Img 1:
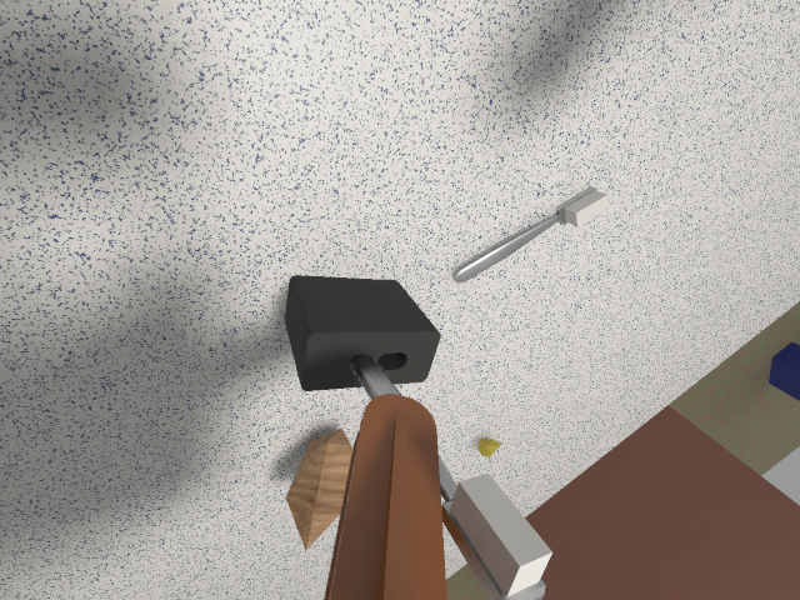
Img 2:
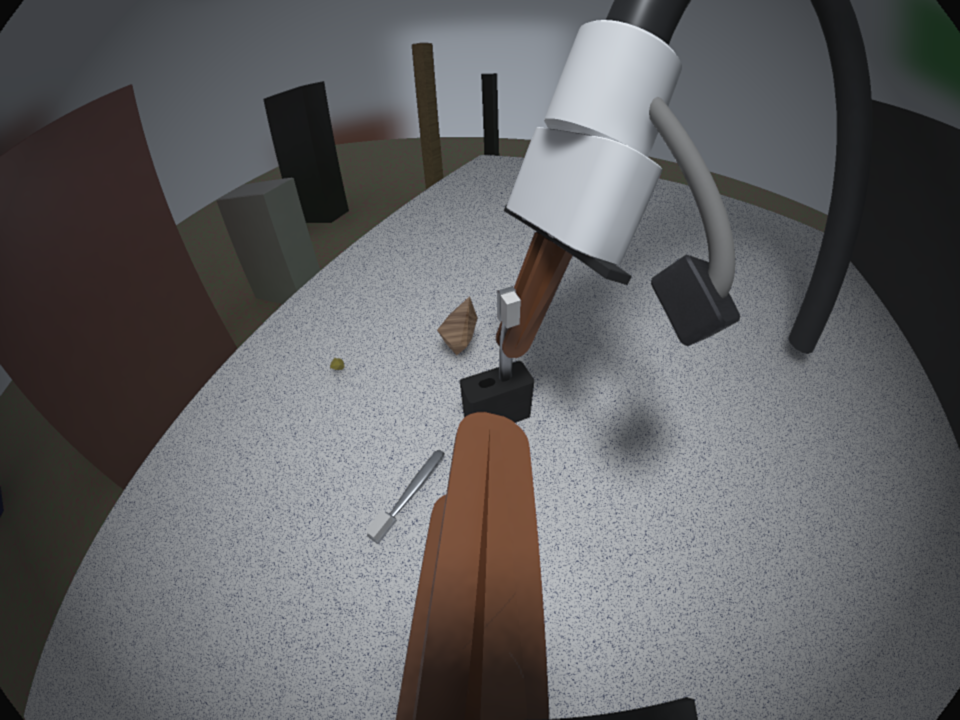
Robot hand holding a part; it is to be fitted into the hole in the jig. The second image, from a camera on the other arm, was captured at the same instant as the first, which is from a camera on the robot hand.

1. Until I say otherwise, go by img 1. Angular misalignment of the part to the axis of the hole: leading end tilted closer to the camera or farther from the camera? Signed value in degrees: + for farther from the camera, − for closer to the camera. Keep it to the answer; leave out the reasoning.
3
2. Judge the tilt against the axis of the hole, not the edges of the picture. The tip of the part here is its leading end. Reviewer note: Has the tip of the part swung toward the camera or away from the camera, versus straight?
The tip has swung 3° away from the camera.
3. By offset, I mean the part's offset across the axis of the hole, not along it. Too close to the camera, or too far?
Too close.
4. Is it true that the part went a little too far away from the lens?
No
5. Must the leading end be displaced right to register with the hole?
yes
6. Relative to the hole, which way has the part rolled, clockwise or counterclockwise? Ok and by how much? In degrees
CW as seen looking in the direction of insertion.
0 deg
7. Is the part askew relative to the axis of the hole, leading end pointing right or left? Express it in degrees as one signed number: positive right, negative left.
-6
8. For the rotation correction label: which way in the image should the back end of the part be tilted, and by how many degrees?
Left, 6°
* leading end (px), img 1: (360, 358)
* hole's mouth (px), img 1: (392, 361)
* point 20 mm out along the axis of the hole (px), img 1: (410, 393)
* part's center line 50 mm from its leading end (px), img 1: (418, 445)
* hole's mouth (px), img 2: (487, 383)
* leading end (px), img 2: (505, 379)
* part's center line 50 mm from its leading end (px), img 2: (505, 338)
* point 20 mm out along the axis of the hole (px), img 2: (486, 366)
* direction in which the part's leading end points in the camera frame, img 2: [0.05, 0.62, 0.78]
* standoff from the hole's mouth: 0 mm
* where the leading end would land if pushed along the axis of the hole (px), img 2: (505, 379)
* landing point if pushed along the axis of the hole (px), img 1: (359, 357)
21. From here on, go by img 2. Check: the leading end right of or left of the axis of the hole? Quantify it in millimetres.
right, 15 mm
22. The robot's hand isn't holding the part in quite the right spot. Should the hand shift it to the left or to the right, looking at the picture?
It should shift it to the left.
